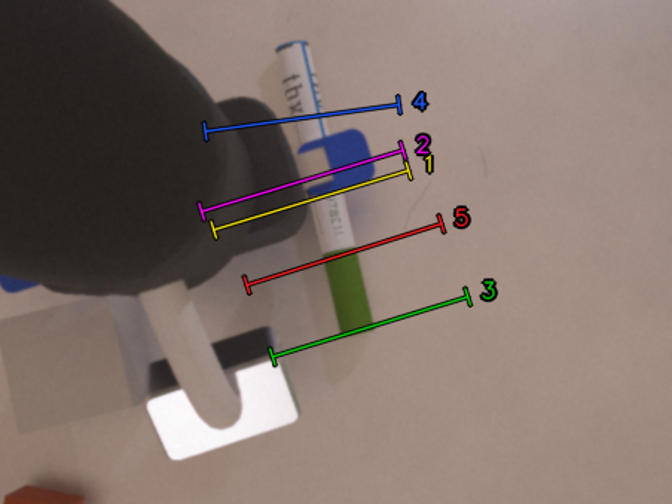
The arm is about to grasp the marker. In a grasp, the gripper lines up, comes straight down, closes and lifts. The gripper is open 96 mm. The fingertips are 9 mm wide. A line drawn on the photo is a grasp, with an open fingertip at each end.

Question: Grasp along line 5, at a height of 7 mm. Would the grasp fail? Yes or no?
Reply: No
